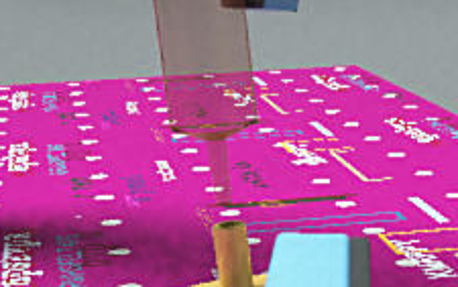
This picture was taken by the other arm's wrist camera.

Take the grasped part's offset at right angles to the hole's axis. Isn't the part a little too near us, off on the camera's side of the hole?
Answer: Yes

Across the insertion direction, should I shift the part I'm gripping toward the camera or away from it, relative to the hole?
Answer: I should shift it away from the camera.
